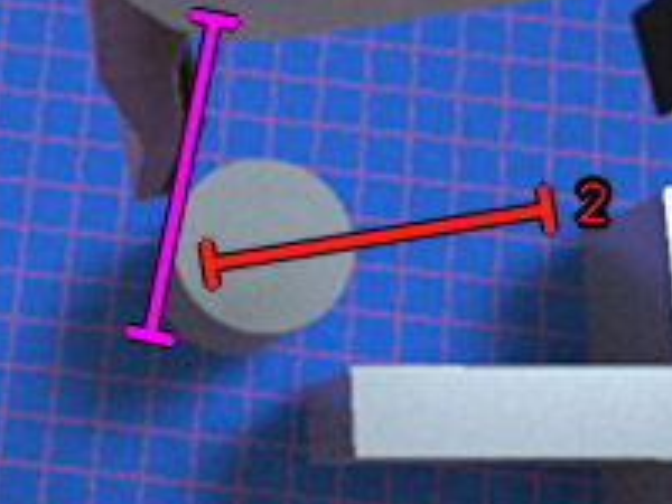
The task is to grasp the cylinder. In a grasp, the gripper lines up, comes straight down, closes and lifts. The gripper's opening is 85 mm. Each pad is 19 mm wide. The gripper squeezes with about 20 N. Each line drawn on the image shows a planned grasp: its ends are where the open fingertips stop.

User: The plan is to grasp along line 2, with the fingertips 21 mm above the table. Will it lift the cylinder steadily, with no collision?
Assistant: No
